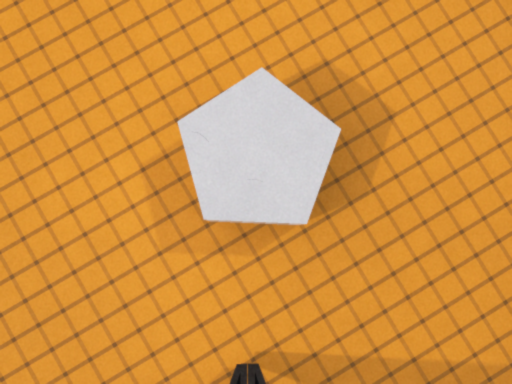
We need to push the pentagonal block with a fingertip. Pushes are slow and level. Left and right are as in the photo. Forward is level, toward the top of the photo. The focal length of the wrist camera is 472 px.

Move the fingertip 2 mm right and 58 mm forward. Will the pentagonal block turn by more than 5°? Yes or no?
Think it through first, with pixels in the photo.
The push goes from [247, 368] to [254, 193].
In the photo, it goes mostly up.
The center of mass is at [257, 158].
The push's line passes through the center of mass.
Pushing up, through the center of mass, slides it with almost no turn.
Answer: No

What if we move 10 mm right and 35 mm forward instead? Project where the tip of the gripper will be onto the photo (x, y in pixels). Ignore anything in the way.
[276, 261]
